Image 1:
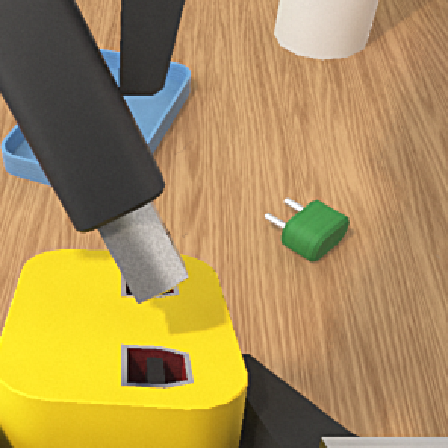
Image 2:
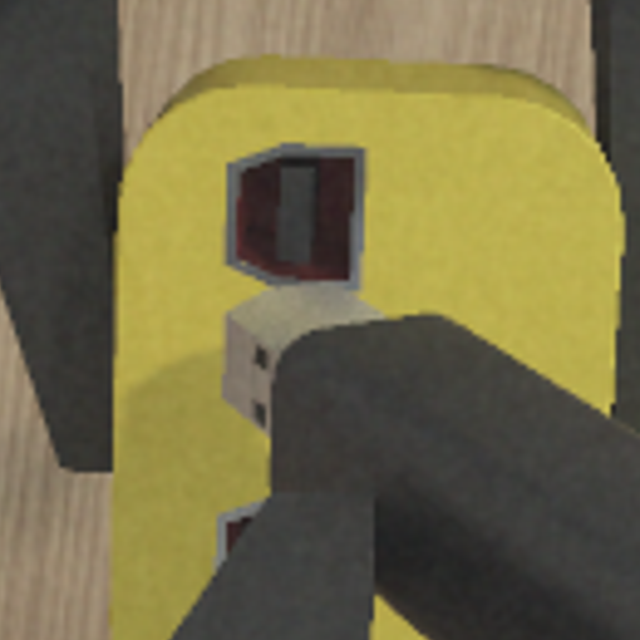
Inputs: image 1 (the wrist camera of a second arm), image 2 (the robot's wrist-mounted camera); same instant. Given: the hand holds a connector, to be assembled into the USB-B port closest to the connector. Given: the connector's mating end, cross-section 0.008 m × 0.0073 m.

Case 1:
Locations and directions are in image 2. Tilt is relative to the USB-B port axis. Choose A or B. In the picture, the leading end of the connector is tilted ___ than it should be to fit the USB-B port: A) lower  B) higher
B

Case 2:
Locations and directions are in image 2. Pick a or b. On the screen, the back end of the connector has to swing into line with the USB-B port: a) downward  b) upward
b

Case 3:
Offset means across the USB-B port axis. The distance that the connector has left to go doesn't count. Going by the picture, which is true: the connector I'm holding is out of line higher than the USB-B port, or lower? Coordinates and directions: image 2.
lower

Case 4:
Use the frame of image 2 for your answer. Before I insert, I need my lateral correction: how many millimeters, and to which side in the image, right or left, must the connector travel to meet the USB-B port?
1 mm, right

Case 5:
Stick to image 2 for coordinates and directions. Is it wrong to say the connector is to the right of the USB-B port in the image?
Yes

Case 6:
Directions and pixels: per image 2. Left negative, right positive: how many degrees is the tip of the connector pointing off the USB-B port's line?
-29°

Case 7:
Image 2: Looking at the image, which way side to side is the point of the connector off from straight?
Left

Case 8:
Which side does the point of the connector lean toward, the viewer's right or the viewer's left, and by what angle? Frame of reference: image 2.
The viewer's left, 29°
